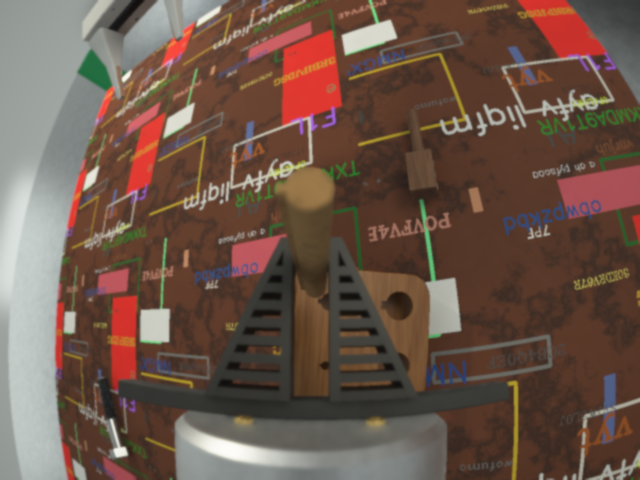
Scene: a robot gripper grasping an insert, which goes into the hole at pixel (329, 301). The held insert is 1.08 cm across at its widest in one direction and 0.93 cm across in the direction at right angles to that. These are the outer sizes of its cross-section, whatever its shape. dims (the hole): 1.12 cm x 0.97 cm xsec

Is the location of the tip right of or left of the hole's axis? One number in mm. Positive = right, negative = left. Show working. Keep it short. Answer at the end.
Tip at (315,287), hole at (329,301)
Gap along the axis ≈ 31.9 mm
Pushed straight in, it lands at (308,293)
Its miss has a component of 21.5 px left
Scale that way ≈ 1.89 px/mm
Offset = 21.5 / 1.89 = 11.4 mm
So: -11.4
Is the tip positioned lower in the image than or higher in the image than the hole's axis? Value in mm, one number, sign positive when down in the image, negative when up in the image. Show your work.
Tip at (315,287), hole at (329,301)
Gap along the axis ≈ 31.9 mm
Pushed straight in, it lands at (308,293)
Its miss has a component of 8.5 px up in the image
Scale that way ≈ 1.89 px/mm
Offset = 8.5 / 1.89 = 4.5 mm
So: -4.5
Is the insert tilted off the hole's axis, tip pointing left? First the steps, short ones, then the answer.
Tip at (315,287)
50 mm back along its center line: (313,248)
If it were straight, that would be at (336,270)
The difference has a component of 22.9 px left
At about 3.6 px/mm, that's 22.9 / 3.6 = 6.4 mm
Its back end leans asin(6.4 / 50) = 7° that way, so its tip points right
So: No
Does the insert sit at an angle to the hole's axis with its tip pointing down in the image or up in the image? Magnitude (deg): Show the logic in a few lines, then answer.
Tip at (315,287)
50 mm back along its center line: (313,248)
If it were straight, that would be at (336,270)
The difference has a component of 22.2 px up in the image
At about 3.57 px/mm, that's 22.2 / 3.57 = 6.2 mm
Its back end leans asin(6.2 / 50) = 7° that way, so its tip points down in the image
So: Down, 7°
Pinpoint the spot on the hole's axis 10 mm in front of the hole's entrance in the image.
(333,300)
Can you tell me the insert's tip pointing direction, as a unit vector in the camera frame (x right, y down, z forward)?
[0.00, 0.36, 0.93]
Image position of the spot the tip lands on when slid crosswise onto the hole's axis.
(341,298)
